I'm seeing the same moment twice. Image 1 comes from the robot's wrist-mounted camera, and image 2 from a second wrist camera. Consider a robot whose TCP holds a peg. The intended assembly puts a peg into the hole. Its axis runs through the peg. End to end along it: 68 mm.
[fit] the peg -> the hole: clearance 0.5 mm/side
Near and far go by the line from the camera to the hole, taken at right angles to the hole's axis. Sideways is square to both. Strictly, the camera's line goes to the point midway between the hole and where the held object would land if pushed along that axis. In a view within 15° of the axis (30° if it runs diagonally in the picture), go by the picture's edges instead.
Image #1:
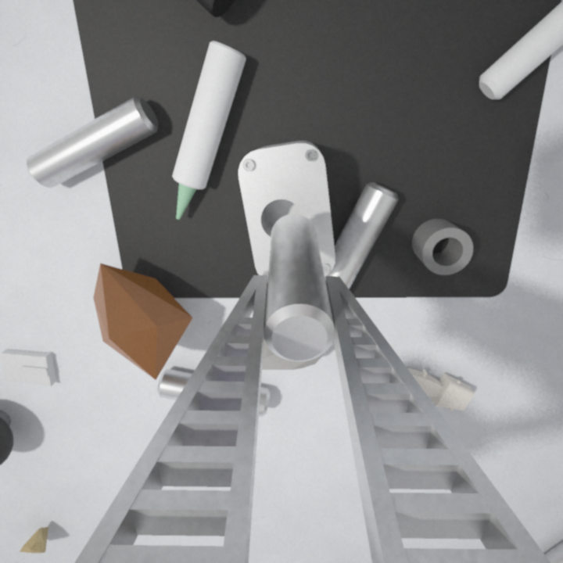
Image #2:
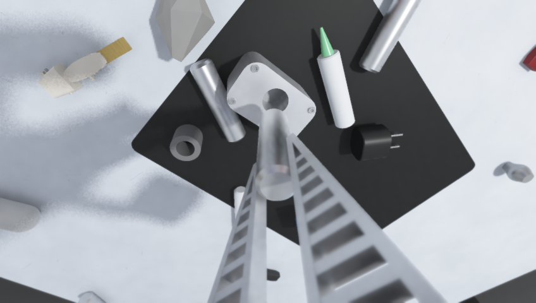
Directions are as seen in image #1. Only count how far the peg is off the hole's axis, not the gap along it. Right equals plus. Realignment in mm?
-6 mm
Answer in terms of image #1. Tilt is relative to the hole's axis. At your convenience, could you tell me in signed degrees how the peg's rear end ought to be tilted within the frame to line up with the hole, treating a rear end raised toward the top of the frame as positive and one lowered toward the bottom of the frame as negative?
+8°
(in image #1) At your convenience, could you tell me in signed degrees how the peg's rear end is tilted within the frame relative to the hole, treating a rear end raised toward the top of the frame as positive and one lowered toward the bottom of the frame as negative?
-8°
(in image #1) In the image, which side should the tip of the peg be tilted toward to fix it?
Right
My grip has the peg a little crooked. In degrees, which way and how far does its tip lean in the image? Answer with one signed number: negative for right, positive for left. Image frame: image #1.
3°
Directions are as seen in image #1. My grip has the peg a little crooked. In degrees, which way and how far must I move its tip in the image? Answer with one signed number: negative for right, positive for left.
-3°
